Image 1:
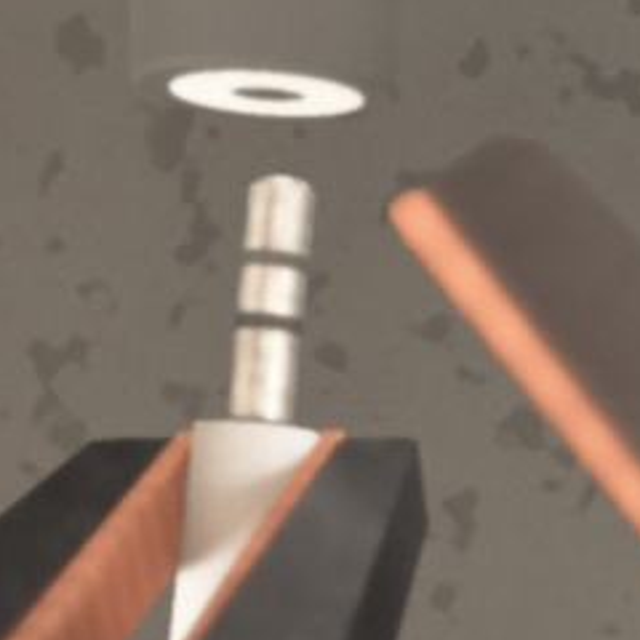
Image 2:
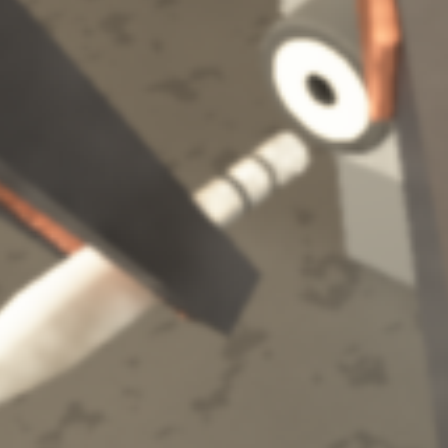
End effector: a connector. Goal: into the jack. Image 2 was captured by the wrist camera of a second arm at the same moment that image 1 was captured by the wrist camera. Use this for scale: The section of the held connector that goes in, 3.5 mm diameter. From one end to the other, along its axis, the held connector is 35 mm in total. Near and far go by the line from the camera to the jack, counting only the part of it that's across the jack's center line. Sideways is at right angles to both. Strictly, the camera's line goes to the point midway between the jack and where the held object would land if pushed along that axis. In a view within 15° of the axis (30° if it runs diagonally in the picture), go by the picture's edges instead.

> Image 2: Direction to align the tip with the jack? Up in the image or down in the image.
Up

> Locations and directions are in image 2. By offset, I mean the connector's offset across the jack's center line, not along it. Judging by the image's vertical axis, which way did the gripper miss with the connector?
Down

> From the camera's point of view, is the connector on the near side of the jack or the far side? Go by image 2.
The far side.

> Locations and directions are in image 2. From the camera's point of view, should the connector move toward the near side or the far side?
Toward the near side.

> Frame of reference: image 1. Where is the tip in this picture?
(284, 181)

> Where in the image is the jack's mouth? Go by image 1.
(268, 94)

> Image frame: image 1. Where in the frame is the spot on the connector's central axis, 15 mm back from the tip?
(255, 447)

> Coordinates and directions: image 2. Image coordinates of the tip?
(295, 148)

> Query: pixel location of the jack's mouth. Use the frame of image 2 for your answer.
(320, 90)

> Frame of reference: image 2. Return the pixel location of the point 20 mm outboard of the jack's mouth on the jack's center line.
(172, 225)

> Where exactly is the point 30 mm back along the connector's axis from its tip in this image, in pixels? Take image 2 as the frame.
(30, 341)

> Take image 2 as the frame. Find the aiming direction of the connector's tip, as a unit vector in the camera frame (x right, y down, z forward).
[0.68, -0.34, 0.65]

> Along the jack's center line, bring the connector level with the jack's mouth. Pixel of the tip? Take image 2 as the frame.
(323, 122)

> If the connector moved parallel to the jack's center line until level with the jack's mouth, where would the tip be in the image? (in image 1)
(285, 108)
